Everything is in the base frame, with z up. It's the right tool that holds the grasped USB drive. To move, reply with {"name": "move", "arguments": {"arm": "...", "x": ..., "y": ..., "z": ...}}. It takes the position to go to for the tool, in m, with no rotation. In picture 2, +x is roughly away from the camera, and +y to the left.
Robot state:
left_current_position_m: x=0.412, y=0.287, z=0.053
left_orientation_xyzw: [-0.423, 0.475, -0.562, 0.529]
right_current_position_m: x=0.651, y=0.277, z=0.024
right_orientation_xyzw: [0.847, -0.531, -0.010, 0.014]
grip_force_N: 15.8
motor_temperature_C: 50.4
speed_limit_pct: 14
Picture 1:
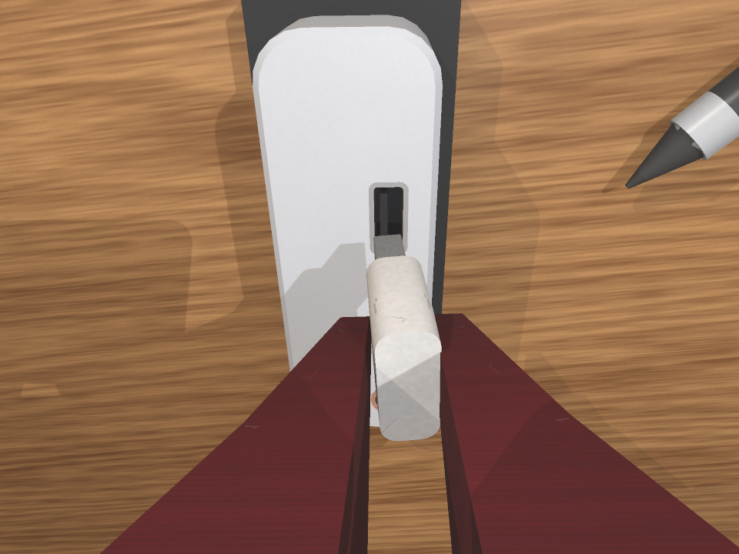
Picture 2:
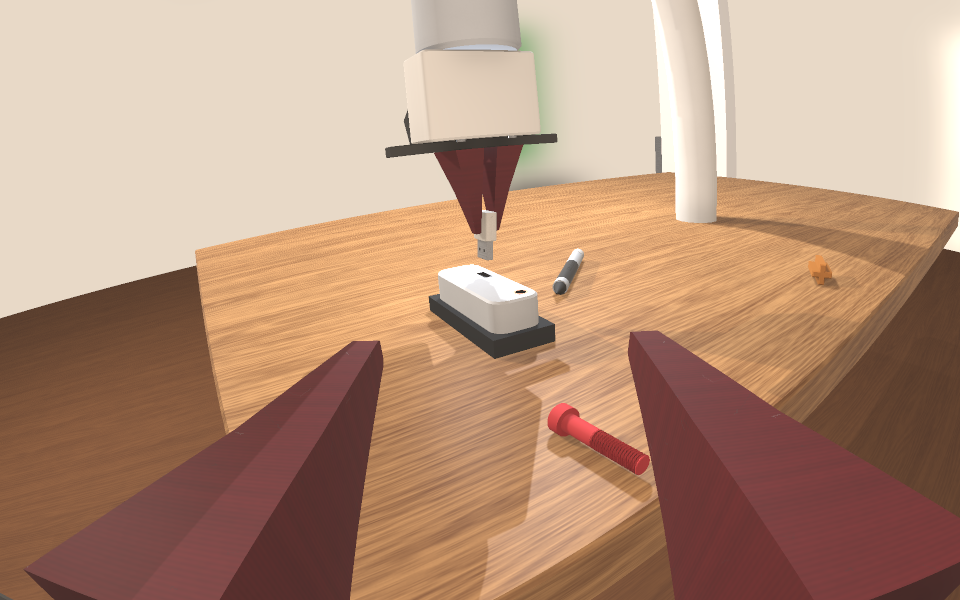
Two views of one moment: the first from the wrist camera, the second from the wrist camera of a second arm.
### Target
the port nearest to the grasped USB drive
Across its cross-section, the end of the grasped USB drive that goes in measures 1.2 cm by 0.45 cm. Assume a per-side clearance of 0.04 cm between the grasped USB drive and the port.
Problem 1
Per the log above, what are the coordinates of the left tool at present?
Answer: x=0.412, y=0.287, z=0.053

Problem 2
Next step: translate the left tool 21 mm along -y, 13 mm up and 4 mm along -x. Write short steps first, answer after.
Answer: Now at x=0.412, y=0.287, z=0.053
Move by x=-0.004, y=-0.021, z=0.013
x: 0.412 - 0.004 = 0.408
y: 0.287 - 0.021 = 0.266
z: 0.053 + 0.013 = 0.066
=> {"name": "move", "arguments": {"arm": "left", "x": 0.408, "y": 0.266, "z": 0.066}}
